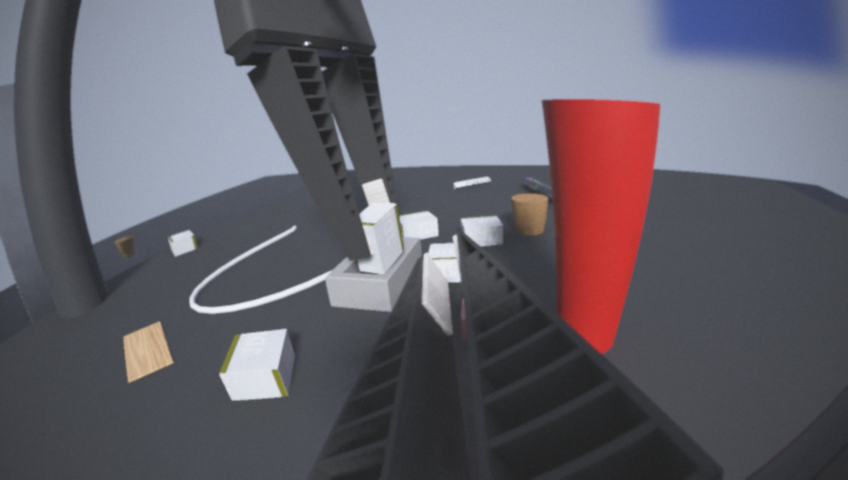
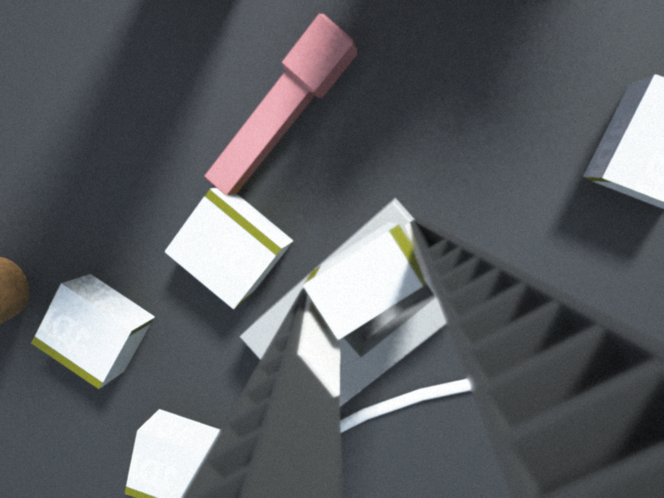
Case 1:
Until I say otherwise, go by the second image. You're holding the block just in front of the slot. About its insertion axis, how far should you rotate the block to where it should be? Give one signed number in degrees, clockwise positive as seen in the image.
-9°
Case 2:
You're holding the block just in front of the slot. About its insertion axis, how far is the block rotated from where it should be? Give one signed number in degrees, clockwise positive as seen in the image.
+9°
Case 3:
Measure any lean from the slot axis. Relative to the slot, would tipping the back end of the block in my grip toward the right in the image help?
No
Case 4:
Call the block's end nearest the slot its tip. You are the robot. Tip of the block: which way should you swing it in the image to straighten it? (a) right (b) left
a
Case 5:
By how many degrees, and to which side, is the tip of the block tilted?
7° to the left
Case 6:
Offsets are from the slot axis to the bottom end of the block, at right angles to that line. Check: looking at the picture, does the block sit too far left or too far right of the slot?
Too far left
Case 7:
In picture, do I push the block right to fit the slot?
Yes
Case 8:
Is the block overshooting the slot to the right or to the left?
left
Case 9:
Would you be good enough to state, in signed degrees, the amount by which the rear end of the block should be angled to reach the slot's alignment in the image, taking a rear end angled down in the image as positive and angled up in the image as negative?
+6°
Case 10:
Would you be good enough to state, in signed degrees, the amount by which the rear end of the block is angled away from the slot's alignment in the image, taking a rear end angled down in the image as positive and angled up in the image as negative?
-6°
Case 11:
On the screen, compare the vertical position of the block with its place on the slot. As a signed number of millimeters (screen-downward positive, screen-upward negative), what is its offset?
-10.2 mm
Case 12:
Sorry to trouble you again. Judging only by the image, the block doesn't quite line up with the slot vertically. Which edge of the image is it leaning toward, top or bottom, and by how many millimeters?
Top, 10.2 mm
